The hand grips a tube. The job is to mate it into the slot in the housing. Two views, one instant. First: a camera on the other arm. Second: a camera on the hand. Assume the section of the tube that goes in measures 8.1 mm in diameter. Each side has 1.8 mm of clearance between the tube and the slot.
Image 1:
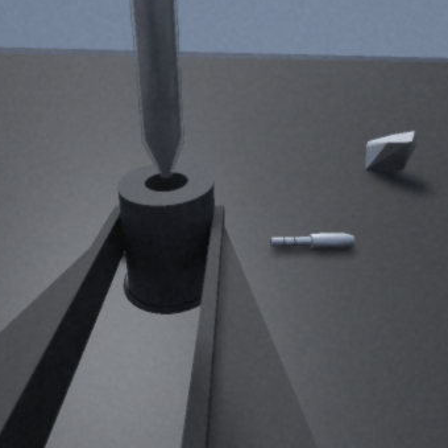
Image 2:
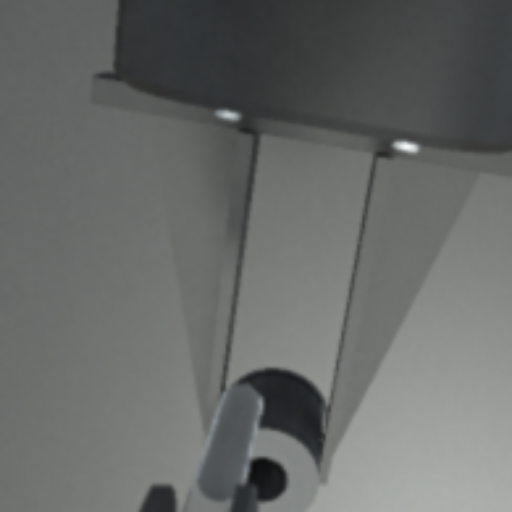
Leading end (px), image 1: (165, 175)
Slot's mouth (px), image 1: (166, 181)
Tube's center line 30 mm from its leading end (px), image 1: (154, 19)
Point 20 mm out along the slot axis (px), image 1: (161, 111)
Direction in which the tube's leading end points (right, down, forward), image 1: [0.00, 0.94, 0.35]
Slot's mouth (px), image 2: (262, 479)
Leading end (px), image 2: (245, 388)
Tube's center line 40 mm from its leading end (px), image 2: (216, 492)
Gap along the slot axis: 16.1 mm
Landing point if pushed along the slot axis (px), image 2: (254, 358)
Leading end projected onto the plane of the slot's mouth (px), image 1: (170, 244)
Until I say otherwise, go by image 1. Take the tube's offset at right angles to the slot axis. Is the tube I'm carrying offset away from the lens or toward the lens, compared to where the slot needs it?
It's offset toward the lens.
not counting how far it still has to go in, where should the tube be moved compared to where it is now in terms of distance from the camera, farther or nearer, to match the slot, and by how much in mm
farther, 29.7 mm
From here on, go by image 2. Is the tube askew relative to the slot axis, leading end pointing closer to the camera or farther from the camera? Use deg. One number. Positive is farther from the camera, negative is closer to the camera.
0
